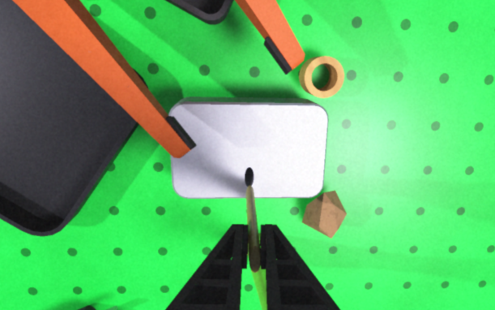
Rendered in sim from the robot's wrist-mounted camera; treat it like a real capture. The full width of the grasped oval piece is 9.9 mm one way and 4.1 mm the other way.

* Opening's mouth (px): (249, 177)
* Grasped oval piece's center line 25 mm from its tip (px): (251, 214)
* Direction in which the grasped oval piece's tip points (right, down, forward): [-0.05, -0.32, 0.95]
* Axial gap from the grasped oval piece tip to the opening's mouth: 6 mm
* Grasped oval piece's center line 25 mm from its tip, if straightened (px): (253, 214)
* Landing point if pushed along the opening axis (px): (249, 190)
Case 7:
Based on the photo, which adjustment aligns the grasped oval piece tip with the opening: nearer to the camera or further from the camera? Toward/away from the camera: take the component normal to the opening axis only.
Nearer
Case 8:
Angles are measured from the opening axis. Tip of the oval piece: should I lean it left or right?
Left.
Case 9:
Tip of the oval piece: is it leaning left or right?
Right.
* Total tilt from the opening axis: 1.7°
